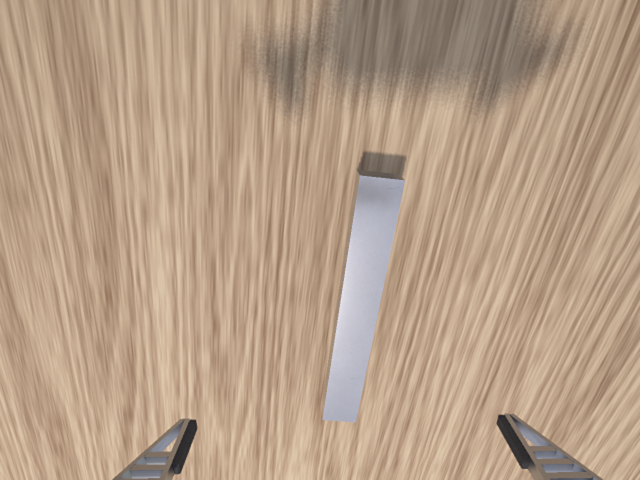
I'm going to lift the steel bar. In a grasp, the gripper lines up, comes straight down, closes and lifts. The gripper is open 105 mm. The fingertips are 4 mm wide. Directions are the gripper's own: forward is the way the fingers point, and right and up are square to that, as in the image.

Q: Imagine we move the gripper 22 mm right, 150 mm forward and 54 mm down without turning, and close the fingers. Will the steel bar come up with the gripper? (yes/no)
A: yes
